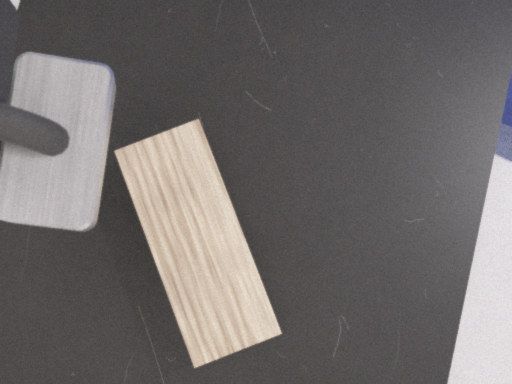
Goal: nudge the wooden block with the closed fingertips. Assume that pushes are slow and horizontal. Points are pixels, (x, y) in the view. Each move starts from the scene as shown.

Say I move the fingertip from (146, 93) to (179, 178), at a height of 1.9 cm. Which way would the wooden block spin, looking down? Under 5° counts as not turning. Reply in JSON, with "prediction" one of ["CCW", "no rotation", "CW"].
{"prediction": "no rotation"}

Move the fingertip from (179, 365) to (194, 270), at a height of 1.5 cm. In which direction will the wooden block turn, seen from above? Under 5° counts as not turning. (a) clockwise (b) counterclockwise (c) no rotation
b

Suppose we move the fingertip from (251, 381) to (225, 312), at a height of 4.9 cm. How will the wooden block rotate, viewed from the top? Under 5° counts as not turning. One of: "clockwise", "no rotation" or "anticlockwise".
no rotation

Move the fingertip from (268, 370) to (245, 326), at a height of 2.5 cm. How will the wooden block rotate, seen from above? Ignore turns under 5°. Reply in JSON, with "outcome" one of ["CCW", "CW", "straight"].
{"outcome": "straight"}
